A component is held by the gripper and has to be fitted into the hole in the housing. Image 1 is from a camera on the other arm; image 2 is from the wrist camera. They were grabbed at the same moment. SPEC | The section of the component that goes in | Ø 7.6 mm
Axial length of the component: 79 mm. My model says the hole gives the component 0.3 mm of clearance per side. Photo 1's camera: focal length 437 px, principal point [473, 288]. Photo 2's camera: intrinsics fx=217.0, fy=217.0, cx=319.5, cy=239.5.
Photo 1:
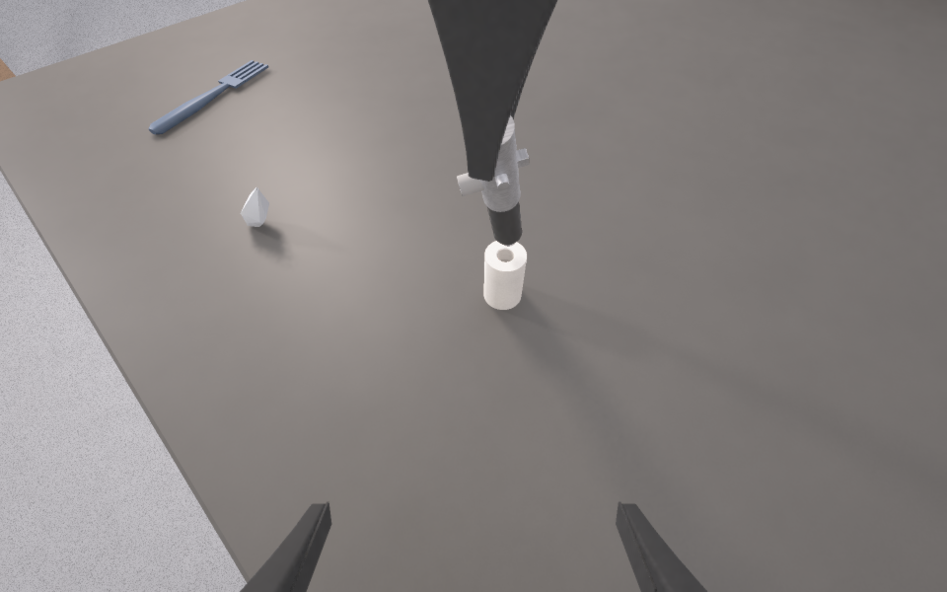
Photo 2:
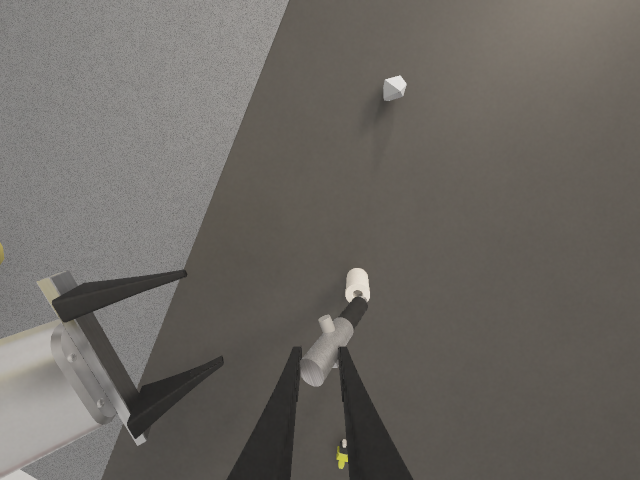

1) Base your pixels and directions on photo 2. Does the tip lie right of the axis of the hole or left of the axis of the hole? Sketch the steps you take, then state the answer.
Tip at [362, 300], hole at [357, 294]
Gap along the axis ≈ 6.9 mm
Pushed straight in, it lands at [362, 295]
Its miss has a component of 4.7 px right
Scale that way ≈ 1.26 px/mm
Offset = 4.7 / 1.26 = 3.7 mm
Answer: right
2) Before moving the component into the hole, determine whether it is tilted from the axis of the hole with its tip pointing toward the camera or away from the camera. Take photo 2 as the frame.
away
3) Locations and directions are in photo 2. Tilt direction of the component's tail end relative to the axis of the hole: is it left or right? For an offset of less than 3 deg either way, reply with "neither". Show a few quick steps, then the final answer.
Tip at [362, 300]
50 mm back along its center line: [336, 337]
If it were straight, that would be at [365, 348]
The difference has a component of 29.0 px left
At about 1.77 px/mm, that's 29.0 / 1.77 = 16.4 mm
Its tail end leans asin(16.4 / 50) = 19° that way, so its tip points right
Answer: left
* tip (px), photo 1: [508, 239]
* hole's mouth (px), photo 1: [505, 255]
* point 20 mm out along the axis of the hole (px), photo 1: [508, 224]
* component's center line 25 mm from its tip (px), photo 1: [504, 213]
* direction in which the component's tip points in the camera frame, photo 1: [0.14, 0.31, 0.94]
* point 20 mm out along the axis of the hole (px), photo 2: [357, 309]
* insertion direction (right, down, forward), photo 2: [0.16, -0.28, 0.95]
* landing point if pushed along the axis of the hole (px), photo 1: [508, 249]
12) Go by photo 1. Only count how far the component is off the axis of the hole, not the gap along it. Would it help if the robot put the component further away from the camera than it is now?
No
